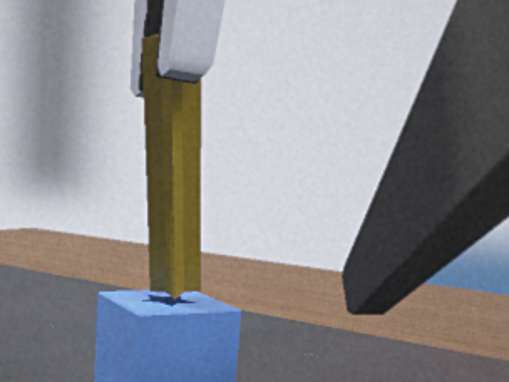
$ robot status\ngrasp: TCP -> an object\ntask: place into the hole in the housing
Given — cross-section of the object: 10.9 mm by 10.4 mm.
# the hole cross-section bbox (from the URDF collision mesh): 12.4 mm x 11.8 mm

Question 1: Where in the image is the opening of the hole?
[167, 300]

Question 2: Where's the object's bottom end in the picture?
[175, 287]

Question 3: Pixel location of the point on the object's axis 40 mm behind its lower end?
[172, 96]

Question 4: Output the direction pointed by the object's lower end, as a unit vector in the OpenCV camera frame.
[0.04, 0.90, 0.43]

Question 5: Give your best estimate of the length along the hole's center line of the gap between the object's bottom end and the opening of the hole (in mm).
2.6 mm

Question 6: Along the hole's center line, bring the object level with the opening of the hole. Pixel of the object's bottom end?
[174, 299]

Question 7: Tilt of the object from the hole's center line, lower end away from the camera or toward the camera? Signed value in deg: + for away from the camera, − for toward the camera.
13

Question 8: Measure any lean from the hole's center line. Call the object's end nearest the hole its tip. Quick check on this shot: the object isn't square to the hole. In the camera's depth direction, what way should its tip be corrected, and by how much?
Toward the camera, 13°

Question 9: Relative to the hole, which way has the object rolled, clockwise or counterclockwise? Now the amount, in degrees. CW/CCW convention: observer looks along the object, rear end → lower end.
Clockwise, 10°

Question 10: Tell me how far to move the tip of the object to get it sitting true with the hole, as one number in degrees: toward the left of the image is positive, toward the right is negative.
4°
